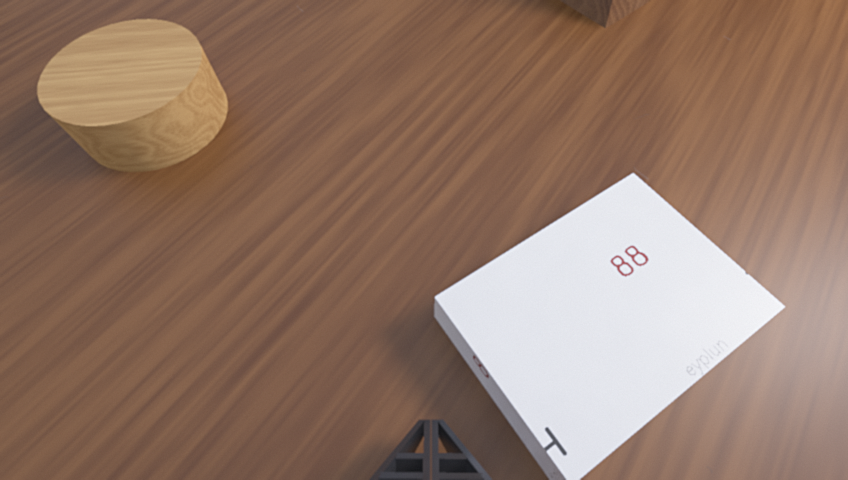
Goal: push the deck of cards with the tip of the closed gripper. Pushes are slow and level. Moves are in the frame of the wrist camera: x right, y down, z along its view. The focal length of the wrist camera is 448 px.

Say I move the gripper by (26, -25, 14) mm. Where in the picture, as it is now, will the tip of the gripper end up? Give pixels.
(513, 326)

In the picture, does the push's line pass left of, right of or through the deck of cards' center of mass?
Left of it

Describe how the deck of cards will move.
It slides, and turns clockwise by about 5° (seen from above).

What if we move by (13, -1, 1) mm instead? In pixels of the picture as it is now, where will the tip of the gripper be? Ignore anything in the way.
(476, 422)
